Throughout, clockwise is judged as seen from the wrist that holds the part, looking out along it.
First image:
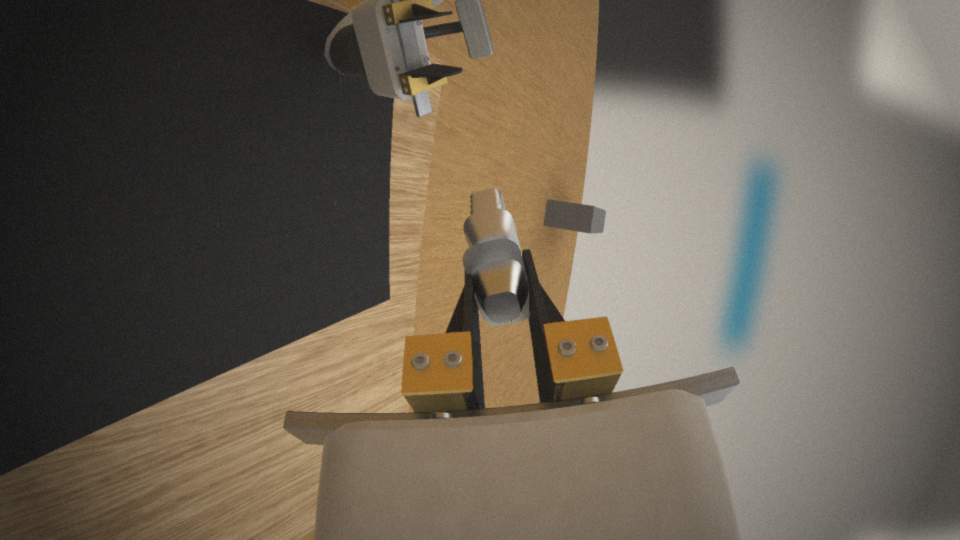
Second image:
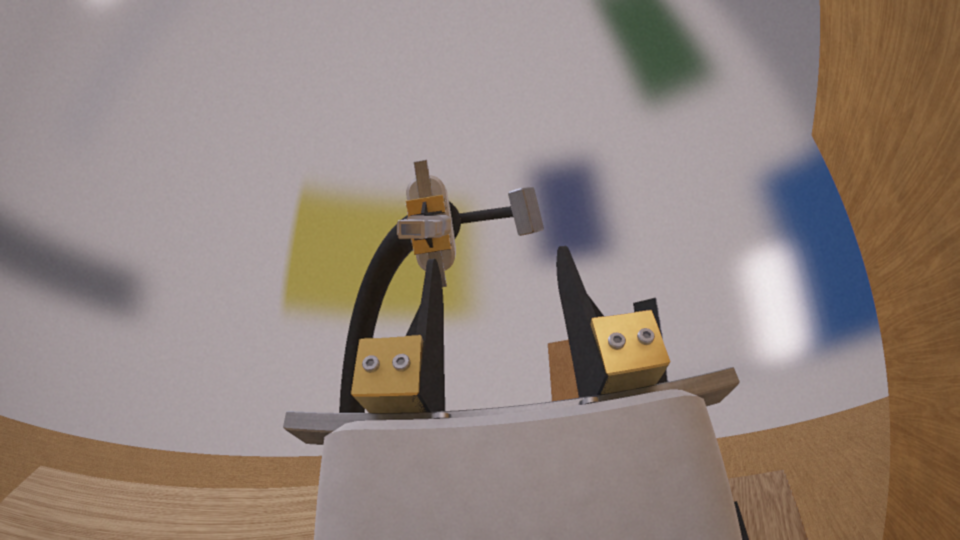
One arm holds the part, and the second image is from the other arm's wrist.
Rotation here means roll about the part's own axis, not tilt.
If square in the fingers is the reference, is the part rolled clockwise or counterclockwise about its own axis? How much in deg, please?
counterclockwise, 9.3°
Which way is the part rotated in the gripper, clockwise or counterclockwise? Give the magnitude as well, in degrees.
counterclockwise, 9.3°
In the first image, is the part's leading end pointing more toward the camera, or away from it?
away
